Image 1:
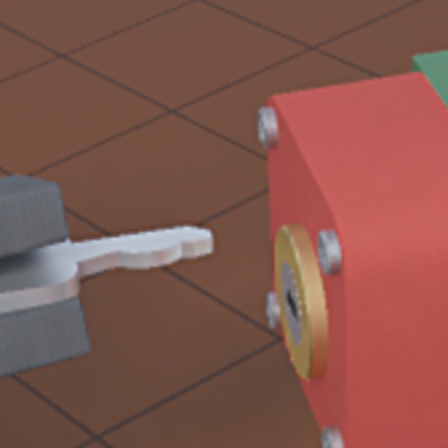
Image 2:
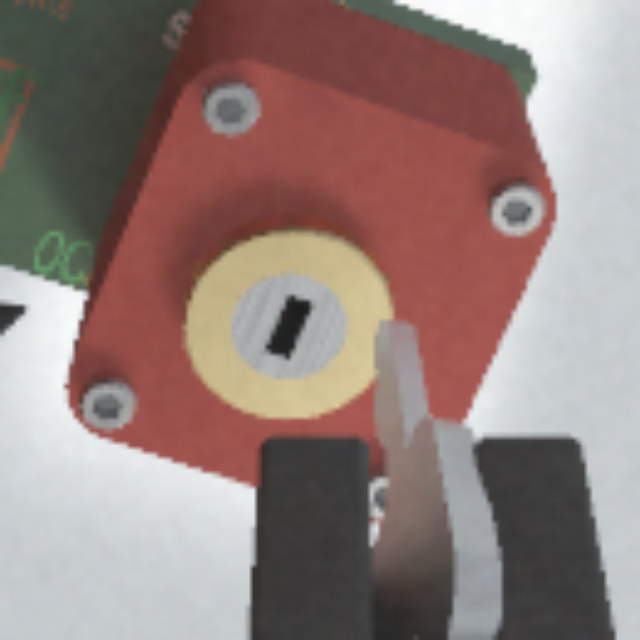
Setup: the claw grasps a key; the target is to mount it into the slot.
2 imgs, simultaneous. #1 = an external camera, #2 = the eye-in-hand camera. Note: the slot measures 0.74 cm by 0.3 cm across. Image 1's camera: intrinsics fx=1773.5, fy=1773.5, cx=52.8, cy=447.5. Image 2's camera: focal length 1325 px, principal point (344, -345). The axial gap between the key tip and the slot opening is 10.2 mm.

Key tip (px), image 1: (210, 241)
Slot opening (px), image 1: (291, 303)
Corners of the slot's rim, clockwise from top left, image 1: (285, 282), (297, 308), (297, 324), (286, 298)
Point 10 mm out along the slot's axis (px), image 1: (227, 314)
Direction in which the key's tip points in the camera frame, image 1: [0.99, -0.15, 0.04]
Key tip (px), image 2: (388, 332)
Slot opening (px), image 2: (289, 327)
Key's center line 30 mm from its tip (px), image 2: (422, 579)
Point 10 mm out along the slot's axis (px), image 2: (288, 390)
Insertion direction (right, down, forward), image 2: [-0.04, -0.16, 0.99]
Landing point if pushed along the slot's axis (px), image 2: (382, 271)
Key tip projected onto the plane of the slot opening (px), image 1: (275, 230)
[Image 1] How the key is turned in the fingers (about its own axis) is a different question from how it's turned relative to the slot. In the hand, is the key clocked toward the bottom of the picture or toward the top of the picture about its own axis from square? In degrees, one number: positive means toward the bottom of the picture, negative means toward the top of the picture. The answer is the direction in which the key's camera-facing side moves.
17
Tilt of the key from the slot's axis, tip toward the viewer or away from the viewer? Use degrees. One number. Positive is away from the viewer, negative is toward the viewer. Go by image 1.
1
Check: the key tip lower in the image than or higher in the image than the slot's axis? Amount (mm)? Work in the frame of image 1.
Higher, 11.4 mm
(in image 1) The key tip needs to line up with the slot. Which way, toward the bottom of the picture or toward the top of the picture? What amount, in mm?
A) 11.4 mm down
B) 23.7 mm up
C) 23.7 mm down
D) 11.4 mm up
A
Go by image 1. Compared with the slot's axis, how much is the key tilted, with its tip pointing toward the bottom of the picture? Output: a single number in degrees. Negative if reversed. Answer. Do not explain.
1
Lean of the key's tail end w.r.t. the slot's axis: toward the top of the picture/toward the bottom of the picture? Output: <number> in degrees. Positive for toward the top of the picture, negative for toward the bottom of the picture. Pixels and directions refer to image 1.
1
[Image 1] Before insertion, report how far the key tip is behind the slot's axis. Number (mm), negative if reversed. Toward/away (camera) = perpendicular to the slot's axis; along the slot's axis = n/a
4.4
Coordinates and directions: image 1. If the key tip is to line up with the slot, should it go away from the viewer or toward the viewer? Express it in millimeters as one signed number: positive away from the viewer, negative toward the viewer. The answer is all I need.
-4.4
